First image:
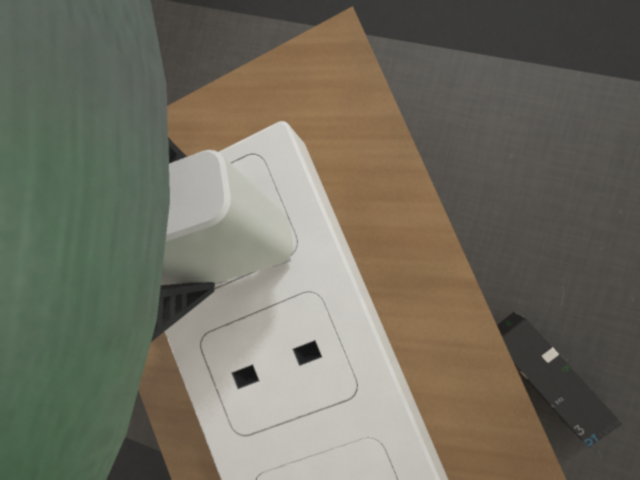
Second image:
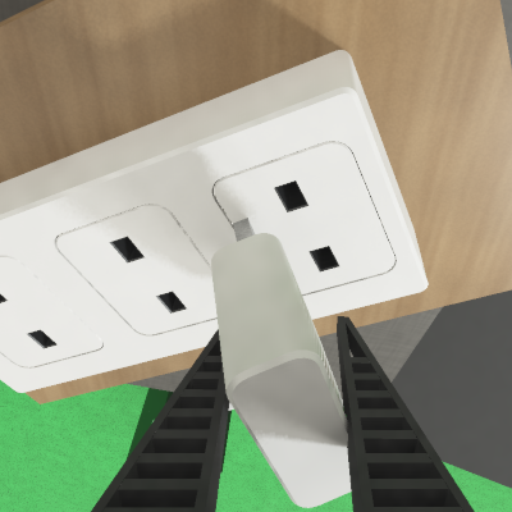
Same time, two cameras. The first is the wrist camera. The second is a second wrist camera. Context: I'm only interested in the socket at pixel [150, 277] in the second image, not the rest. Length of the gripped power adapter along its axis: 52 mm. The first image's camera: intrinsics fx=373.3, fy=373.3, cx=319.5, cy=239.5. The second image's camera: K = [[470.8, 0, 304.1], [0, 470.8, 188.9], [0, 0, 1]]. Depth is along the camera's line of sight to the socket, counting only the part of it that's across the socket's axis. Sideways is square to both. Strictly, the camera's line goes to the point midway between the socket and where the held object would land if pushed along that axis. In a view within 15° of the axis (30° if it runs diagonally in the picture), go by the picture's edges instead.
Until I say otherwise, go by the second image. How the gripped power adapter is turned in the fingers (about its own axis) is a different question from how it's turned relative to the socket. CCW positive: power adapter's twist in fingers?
+18°

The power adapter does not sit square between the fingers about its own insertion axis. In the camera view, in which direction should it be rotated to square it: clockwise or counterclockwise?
Clockwise

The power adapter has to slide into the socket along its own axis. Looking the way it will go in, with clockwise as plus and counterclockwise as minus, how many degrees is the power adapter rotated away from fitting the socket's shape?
+7°

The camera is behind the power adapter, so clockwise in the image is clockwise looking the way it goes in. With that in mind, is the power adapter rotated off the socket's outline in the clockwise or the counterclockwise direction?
It's rotated off in the clockwise direction.

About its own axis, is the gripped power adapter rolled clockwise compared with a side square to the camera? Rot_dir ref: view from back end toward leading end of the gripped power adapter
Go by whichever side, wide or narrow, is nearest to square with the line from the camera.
No

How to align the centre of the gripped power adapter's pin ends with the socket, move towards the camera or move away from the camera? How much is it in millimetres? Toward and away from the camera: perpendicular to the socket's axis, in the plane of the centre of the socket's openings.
17.0 mm away

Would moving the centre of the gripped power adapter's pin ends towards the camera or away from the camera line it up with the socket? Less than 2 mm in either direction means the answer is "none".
Away

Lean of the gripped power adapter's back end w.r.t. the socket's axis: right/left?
Right

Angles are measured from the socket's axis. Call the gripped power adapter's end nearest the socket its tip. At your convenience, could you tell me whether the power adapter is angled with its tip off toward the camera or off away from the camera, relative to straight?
Away
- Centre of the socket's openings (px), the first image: (275, 365)
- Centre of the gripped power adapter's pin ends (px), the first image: (249, 268)
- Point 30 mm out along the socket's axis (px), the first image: (238, 406)
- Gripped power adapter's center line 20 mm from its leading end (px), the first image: (215, 253)
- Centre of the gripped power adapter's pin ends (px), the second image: (258, 260)
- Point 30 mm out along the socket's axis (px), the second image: (111, 374)
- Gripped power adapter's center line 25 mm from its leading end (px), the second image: (276, 328)
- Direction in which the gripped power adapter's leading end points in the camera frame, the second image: [-0.24, -0.47, 0.85]
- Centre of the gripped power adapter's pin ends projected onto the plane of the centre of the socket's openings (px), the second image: (259, 258)
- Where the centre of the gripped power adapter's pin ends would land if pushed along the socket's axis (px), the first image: (250, 267)

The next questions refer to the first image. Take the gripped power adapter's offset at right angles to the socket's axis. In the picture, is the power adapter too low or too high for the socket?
It's too high in the picture.

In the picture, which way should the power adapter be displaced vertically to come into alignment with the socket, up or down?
Down
